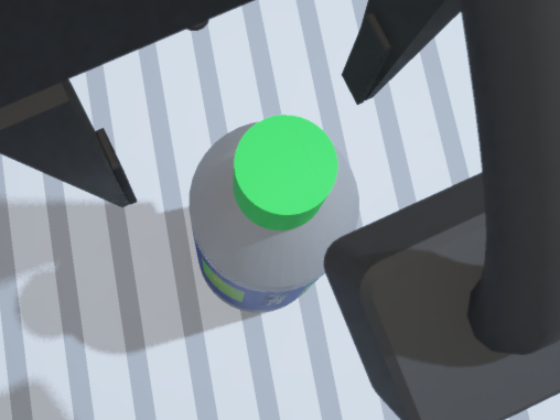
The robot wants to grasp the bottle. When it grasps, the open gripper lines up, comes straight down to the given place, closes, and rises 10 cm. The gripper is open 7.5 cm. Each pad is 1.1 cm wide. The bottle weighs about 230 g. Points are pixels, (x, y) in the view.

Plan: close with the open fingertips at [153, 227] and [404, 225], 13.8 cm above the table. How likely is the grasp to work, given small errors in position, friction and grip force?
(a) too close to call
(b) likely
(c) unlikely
a
